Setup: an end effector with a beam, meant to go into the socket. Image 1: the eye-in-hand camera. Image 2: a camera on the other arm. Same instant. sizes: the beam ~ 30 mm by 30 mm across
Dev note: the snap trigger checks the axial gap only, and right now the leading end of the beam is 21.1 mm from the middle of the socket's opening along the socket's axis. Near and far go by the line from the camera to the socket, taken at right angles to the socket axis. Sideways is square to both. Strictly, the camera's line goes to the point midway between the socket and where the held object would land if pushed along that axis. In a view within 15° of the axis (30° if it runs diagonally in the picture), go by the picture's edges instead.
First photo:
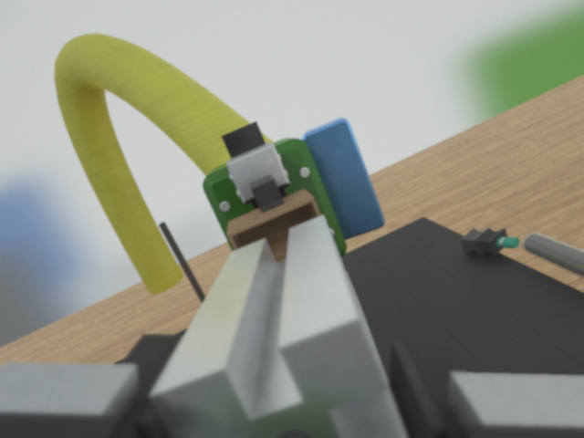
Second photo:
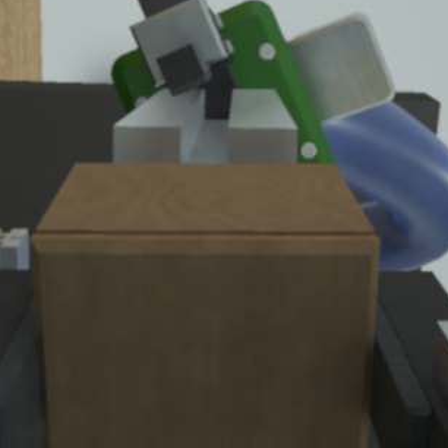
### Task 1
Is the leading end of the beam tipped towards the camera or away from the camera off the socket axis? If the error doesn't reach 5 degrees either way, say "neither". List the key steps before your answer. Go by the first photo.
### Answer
If it were straight, the beam would be seen about 21° from end-on
It's seen about 19° from end-on
Its rear end leans 21 - 19 = 2° towards the camera, so its leading end points away from the camera
=> neither
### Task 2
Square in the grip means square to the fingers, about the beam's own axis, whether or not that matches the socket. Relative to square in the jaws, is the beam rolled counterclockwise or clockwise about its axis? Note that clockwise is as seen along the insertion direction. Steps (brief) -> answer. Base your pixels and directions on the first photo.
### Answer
Across its leading end, its midline runs from [251, 294] to [341, 259]
Square in the fingers, that would run from [247, 276] to [345, 278]
So it's rolled about 24° counterclockwise
=> counterclockwise
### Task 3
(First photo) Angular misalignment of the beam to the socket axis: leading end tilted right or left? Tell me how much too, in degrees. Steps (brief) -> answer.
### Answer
Leading end at [296, 277]
50 mm back along its center line: [295, 365]
If it were straight, that would be at [330, 364]
The difference has a component of 32.6 px left
At about 5.28 px/mm, that's 32.6 / 5.28 = 6.2 mm
Its rear end leans asin(6.2 / 50) = 7° that way, so its leading end points right
=> right, 7 degrees
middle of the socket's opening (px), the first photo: [288, 257]
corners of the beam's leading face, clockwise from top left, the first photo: [232, 251], [323, 214], [359, 302], [270, 335]
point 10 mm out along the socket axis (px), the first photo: [291, 265]
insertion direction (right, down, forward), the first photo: [-0.12, -0.20, 0.97]
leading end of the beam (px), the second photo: [204, 217]
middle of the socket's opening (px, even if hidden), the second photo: [204, 280]
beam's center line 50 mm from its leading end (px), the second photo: [215, 159]
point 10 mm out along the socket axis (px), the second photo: [204, 247]
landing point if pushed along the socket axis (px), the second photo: [203, 280]
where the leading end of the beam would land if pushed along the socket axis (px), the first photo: [288, 257]
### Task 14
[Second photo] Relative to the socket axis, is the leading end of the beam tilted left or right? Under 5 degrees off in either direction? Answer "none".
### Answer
none
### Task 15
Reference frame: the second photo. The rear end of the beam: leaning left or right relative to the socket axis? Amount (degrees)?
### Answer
right, 3 degrees
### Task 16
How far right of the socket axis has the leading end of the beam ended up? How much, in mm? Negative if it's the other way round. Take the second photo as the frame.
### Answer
-0.1
